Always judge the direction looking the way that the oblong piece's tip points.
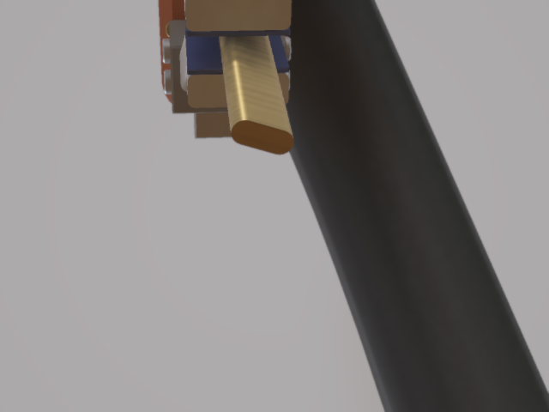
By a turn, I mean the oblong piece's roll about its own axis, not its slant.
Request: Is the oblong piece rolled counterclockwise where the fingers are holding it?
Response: Yes

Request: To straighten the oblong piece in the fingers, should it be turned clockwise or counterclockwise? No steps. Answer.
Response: Clockwise
